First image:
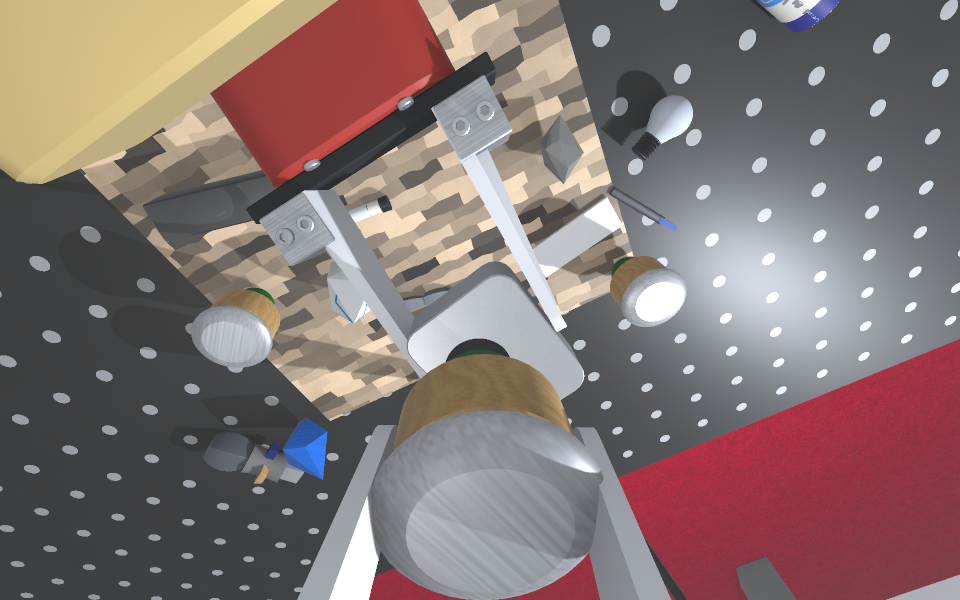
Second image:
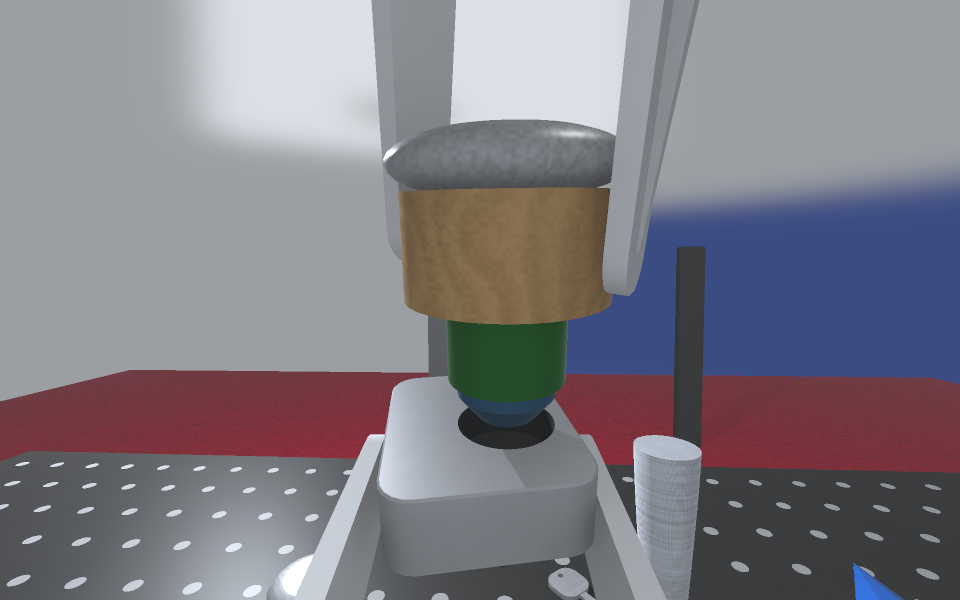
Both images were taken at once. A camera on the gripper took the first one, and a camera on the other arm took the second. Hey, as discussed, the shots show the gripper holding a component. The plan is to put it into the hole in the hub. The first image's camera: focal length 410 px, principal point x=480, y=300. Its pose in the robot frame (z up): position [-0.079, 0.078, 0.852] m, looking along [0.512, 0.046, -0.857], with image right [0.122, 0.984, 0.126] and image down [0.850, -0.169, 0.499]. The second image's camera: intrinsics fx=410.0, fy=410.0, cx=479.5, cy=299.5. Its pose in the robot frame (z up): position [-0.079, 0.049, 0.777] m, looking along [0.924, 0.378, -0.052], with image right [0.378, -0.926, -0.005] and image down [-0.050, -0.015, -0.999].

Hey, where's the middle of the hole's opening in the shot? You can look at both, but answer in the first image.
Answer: x=478, y=368
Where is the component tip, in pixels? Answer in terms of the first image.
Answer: x=478, y=372
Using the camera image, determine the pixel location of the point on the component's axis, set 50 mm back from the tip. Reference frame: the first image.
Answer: x=487, y=490
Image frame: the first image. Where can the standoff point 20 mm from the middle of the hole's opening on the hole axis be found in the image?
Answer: x=481, y=403
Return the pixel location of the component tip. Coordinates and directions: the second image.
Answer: x=506, y=412
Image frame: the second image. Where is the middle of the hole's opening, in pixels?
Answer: x=505, y=421
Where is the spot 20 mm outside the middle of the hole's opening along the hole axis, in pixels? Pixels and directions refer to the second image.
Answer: x=506, y=341
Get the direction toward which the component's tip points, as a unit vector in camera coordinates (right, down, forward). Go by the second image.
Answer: [0.01, 0.97, 0.23]
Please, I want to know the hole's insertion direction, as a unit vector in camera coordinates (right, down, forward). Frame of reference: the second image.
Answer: [0.01, 0.97, 0.23]
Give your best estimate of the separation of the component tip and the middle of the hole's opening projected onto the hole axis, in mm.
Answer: 2 mm
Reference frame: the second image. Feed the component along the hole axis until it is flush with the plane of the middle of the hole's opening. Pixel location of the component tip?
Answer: x=506, y=421
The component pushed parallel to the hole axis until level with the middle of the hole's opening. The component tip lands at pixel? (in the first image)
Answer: x=478, y=368
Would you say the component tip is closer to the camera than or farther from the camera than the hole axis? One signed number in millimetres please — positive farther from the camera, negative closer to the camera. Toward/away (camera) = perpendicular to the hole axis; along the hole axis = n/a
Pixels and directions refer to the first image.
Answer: 0
